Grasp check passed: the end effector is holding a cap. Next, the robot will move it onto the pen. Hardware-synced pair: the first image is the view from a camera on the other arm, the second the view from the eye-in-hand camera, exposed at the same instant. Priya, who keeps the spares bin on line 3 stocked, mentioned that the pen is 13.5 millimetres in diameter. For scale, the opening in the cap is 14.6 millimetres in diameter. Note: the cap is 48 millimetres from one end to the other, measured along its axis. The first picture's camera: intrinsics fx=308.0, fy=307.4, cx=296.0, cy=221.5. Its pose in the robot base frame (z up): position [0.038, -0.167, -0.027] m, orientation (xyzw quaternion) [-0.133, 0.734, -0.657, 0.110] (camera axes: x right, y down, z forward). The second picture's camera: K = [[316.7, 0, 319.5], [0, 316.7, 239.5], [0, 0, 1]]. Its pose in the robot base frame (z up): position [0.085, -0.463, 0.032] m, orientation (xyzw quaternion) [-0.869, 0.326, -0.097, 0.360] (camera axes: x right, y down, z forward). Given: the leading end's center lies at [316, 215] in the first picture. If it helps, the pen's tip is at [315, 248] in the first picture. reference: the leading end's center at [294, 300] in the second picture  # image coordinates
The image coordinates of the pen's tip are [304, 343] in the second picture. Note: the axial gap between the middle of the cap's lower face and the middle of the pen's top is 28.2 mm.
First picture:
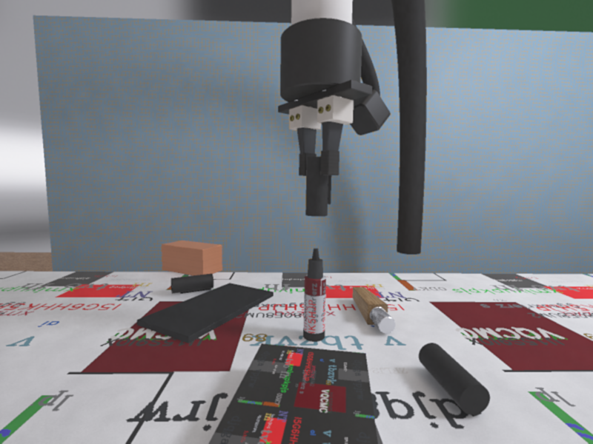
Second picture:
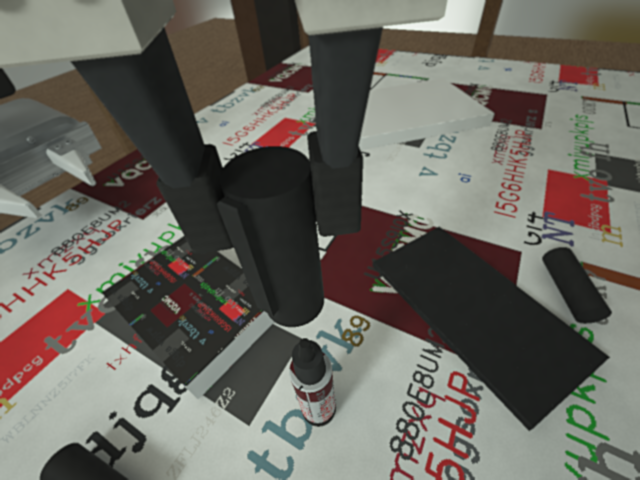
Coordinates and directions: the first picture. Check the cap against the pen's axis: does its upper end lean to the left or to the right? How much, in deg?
right, 0.1 deg

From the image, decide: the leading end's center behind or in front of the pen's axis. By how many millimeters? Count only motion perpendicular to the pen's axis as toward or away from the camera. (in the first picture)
in front, 0.2 mm
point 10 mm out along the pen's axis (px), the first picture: [316, 236]
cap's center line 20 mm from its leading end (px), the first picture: [317, 191]
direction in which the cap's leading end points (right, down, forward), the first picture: [-0.02, 0.99, 0.11]
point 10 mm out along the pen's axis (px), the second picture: [301, 329]
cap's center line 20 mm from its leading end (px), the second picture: [285, 258]
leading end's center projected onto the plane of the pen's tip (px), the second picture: [304, 342]
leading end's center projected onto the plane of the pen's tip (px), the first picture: [315, 248]
